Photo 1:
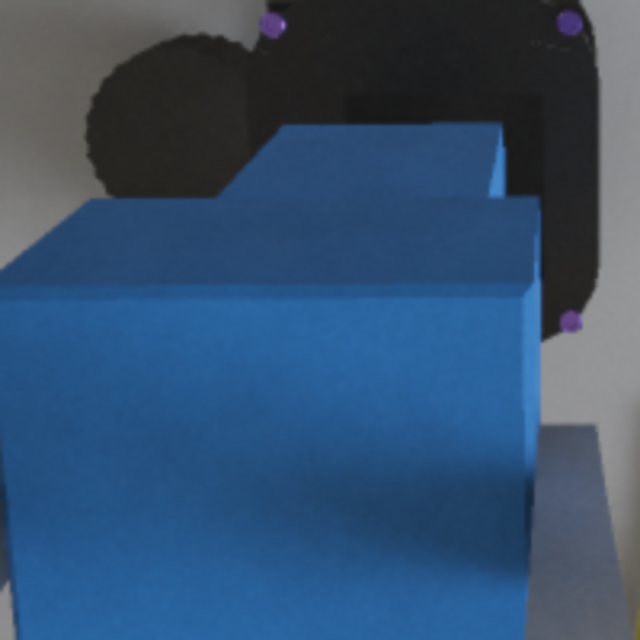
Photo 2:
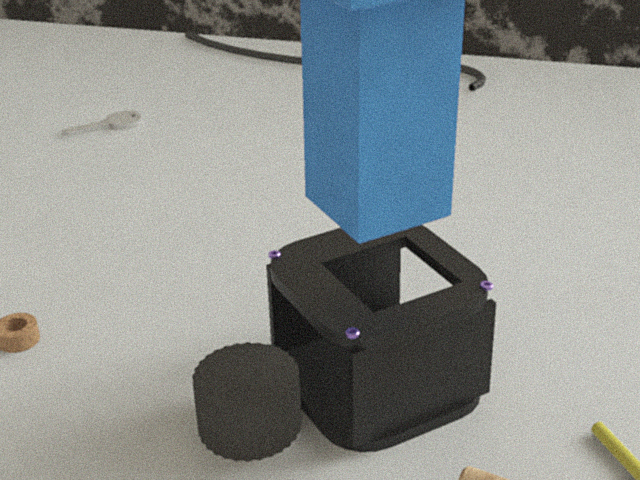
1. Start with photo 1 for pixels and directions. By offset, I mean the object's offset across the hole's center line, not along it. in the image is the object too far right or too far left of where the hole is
too far left
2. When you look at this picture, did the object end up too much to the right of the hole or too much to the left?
left
